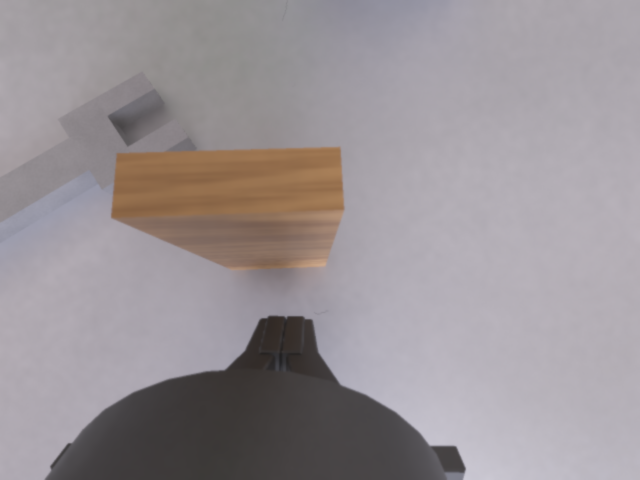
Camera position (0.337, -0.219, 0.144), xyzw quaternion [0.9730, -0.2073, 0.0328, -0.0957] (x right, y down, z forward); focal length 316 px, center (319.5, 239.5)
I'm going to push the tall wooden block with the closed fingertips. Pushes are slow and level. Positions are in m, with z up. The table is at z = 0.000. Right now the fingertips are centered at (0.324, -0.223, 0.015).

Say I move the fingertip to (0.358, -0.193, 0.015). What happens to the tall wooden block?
It slides, and turns counterclockwise by about 35° (seen from above).

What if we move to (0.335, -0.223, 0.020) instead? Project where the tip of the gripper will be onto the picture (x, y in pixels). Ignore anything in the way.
(312, 316)

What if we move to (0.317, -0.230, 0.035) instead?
(269, 361)
